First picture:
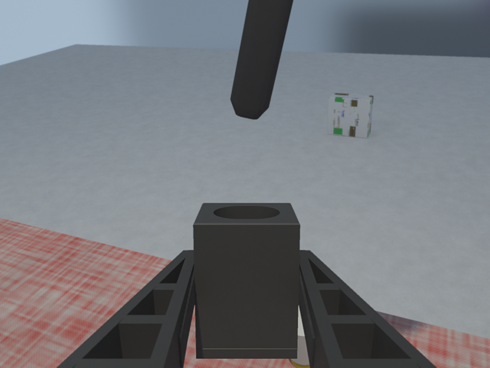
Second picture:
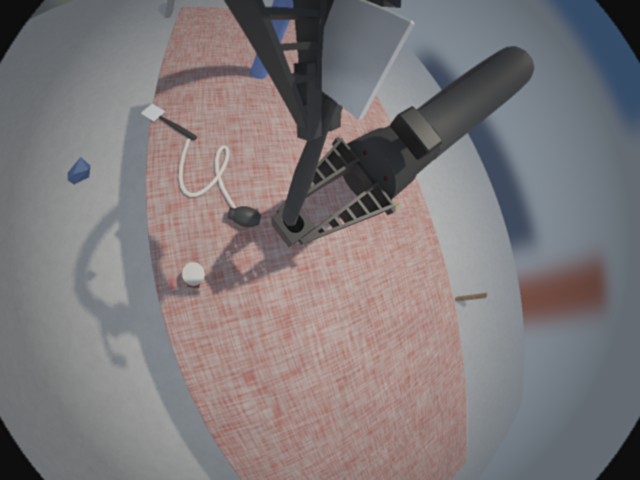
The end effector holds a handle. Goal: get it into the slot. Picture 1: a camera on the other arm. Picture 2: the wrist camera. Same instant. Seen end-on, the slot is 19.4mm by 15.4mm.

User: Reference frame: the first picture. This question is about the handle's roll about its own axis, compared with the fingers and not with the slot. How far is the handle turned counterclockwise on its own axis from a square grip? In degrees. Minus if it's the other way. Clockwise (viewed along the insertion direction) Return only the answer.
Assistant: -8
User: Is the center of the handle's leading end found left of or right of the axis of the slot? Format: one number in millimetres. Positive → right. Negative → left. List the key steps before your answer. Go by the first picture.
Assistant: Leading end at [246, 115], slot at [246, 212]
Gap along the axis ≈ 27.5 mm
Pushed straight in, it lands at [246, 205]
Its miss has a component of 0.3 px right
Scale that way ≈ 3.32 px/mm
Offset = 0.3 / 3.32 = 0.1 mm
Final answer: 0.1
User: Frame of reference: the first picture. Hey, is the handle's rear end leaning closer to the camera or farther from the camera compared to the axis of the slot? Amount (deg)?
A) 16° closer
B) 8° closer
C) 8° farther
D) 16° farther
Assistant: A
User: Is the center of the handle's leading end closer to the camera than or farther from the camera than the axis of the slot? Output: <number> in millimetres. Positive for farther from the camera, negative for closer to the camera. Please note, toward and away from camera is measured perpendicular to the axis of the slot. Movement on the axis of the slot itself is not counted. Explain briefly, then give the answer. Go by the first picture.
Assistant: The first picture: leading end at [246, 115], slot at [246, 212]
The second picture: leading end at [287, 221], slot at [293, 222]
Let g be the gap along the axis, d the offset away from the first picture's camera, and s the offset to the right in the first picture
s ≈ 0.1 mm
In the first picture it looks 28.7 mm out along the axis: 0.97 g + 0.25 d = 28.7
In the second picture it looks -1.4 mm out along the axis: 0.21 g - 0.87 d + 0.45 s = -1.4
Solving: g = 27.5 mm, d = 8.3 mm
Final answer: 8.3
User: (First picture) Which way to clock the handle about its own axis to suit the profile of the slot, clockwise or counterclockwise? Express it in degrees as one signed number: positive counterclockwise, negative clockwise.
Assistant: 3
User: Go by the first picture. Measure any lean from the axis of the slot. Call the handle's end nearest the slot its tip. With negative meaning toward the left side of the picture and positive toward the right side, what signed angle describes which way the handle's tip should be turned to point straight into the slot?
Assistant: +11°
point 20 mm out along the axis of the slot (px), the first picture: [246, 143]
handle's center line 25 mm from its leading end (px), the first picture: [264, 29]
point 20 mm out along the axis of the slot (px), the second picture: [296, 216]
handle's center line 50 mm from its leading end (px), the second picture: [304, 174]
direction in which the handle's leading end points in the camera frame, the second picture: [-0.28, 0.42, 0.86]
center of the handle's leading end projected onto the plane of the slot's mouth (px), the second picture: [285, 227]
